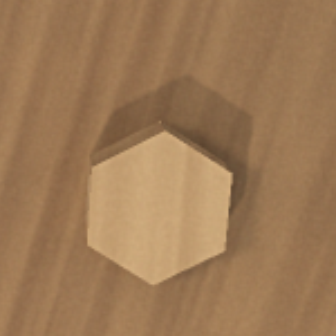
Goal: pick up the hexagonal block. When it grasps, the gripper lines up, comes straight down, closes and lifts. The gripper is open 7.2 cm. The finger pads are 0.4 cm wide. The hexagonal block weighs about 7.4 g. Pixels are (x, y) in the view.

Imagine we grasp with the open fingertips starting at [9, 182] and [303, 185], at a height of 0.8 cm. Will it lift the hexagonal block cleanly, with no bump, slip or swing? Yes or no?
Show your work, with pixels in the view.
Way in: clear.
The fingers overlap it by 0.5 cm from their tips.
Width at the pads: 3.3 cm
Once gripped, the pads press on it head-on.
Weight: about 7.4 g
Center of mass: [156, 202], 0.5 cm horizontally from the middle of where it's gripped
The pads can hold that.
Answer: Yes
